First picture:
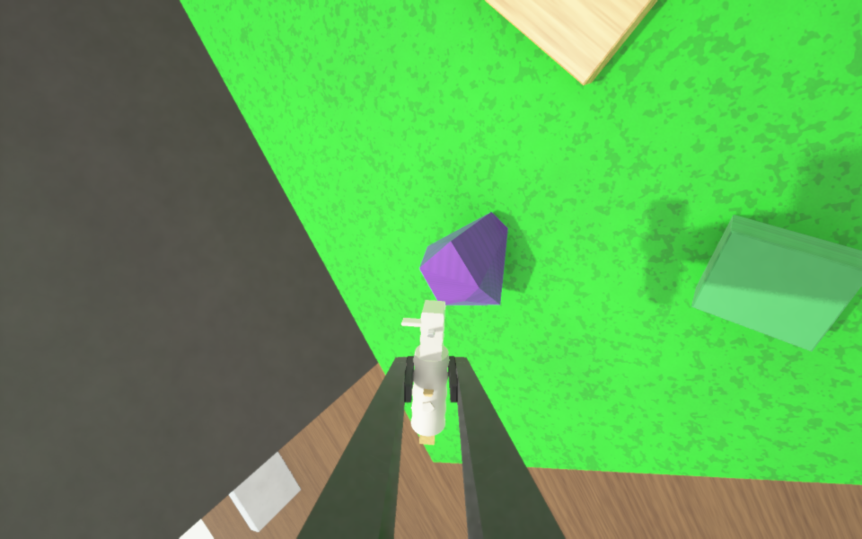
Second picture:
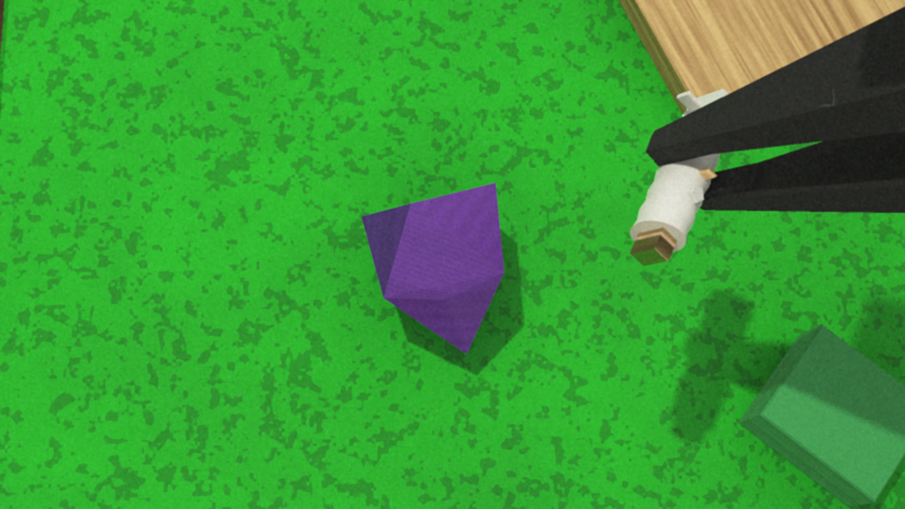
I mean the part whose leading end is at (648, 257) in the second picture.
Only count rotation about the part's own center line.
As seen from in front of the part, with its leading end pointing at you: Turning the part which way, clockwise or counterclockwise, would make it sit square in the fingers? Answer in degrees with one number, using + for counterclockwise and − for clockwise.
-4.8

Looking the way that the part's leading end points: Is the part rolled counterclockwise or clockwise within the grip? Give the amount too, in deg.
4.8 deg clockwise

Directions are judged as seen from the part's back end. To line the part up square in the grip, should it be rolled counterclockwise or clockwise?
counterclockwise
